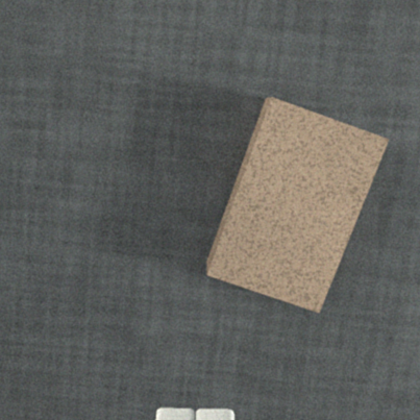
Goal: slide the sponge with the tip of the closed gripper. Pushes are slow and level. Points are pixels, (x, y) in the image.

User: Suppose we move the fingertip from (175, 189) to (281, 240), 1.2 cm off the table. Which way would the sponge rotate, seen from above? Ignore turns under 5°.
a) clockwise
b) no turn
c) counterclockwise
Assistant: c
